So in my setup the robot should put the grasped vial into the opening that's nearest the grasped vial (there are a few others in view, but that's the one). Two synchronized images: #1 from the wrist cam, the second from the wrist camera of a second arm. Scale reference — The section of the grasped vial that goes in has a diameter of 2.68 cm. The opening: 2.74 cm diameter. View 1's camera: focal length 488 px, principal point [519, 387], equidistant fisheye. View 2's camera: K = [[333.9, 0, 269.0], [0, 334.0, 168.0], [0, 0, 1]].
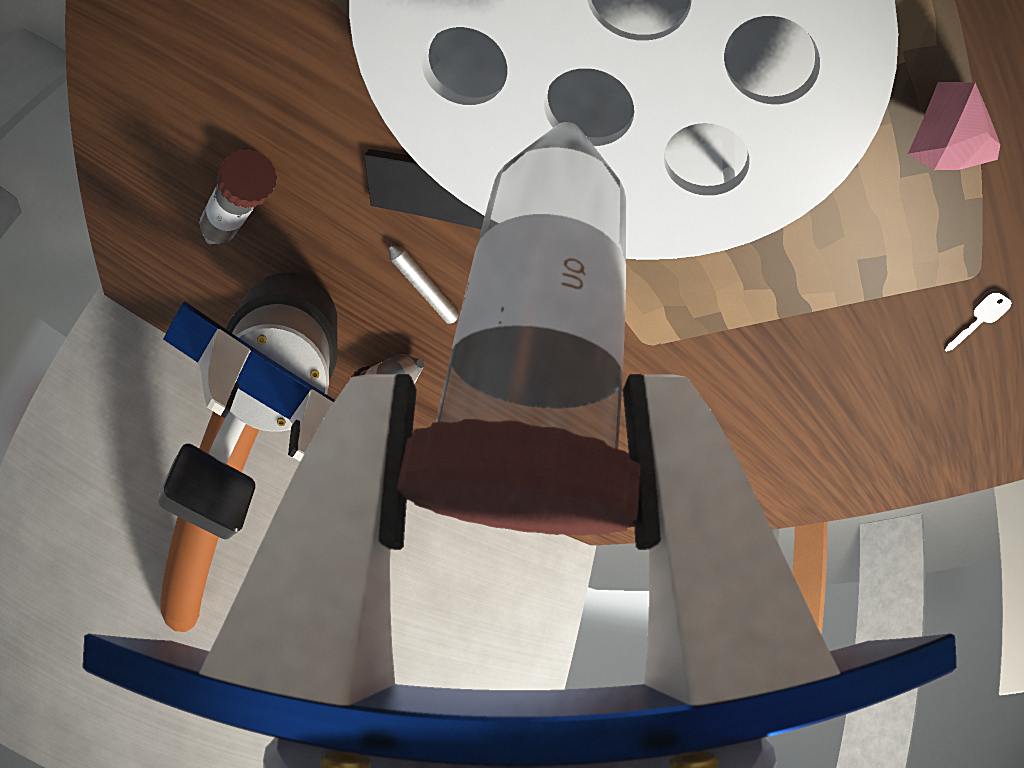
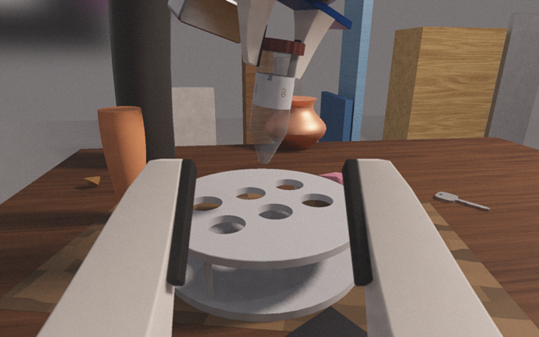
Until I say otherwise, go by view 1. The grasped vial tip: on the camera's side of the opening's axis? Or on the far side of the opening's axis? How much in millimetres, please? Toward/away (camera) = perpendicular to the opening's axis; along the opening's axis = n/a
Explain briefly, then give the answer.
View 1: tip at [567, 133], opening at [588, 108]
View 2: tip at [263, 162], opening at [274, 211]
Let g be the gap along the axis, d the offset away from view 1's camera, and s the offset to the right in view 1
s ≈ -3.2 mm
In view 1 it looks 7.2 mm out along the axis: 0.46 g + 0.89 d + 0.02 s = 7.2
In view 2 it looks 35.3 mm out along the axis: 0.9 g - 0.36 d + 0.26 s = 35.3
Solving: g = 36.0 mm, d = -10.4 mm
Answer: 10.4 mm to the camera's side
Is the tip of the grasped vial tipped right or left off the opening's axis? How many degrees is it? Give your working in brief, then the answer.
Tip at [567, 133]
50 mm back along its center line: [544, 305]
If it were straight, that would be at [514, 285]
The difference has a component of 35.1 px right
At about 6.08 px/mm, that's 35.1 / 6.08 = 5.8 mm
Its tail end leans asin(5.8 / 50) = 7° that way, so its tip points left
Answer: 7° left
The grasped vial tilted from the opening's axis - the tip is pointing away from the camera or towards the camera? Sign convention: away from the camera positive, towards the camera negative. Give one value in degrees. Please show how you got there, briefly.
If it were straight, the grasped vial would be seen about 31° from end-on
It's seen about 35° from end-on
Its tail end leans 35 - 31 = 4° away from the camera, so its tip points towards the camera
Answer: -4
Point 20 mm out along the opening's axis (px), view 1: [578, 139]
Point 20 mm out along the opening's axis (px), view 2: [275, 186]
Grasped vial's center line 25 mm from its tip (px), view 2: [268, 129]
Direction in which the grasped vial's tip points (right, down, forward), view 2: [-0.14, 0.94, 0.30]
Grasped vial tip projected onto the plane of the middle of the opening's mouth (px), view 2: [263, 207]
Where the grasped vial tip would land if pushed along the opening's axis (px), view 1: [587, 76]
